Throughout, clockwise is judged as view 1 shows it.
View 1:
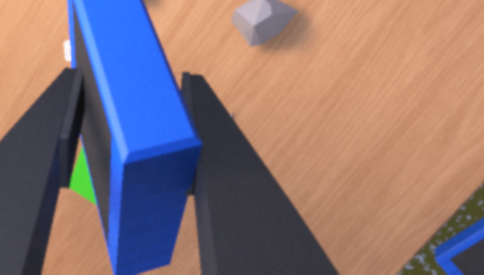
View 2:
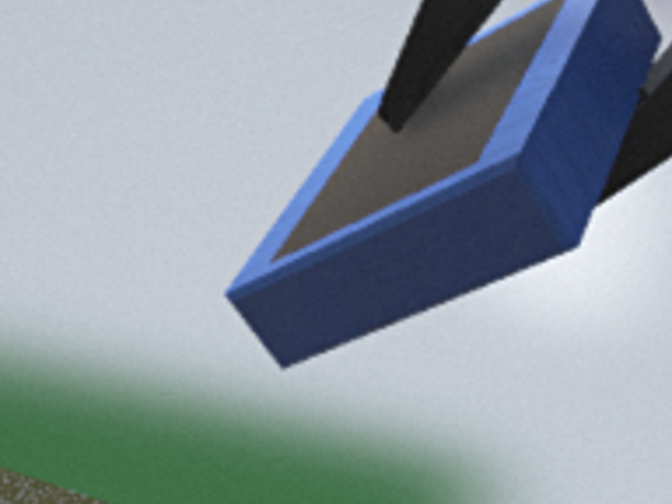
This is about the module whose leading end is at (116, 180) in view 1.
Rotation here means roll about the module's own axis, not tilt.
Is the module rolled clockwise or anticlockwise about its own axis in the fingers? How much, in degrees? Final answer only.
Anticlockwise, 19°
